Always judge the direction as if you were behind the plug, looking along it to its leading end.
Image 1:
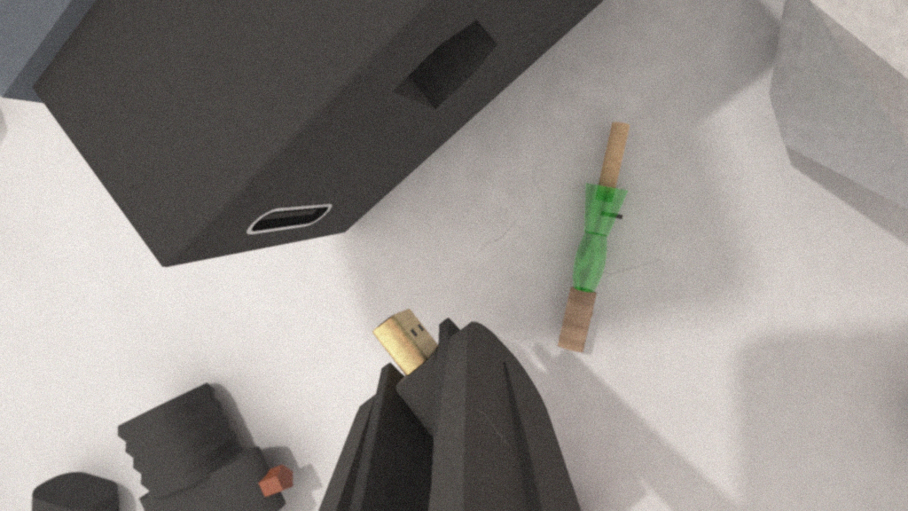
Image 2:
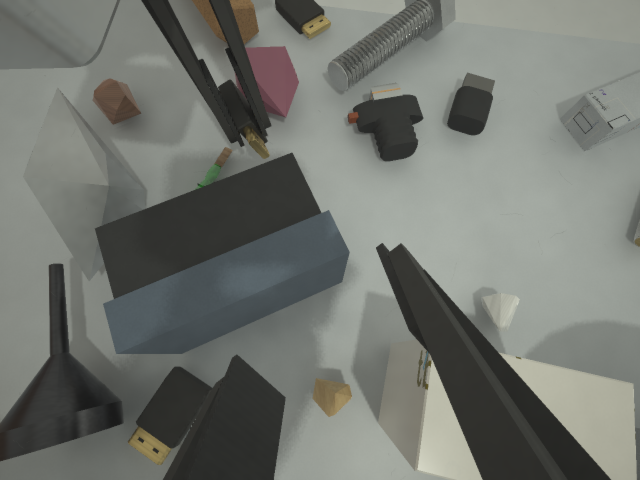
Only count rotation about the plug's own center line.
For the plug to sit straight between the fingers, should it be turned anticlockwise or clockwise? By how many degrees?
11° anticlockwise
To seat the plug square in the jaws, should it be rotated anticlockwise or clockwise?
Anticlockwise
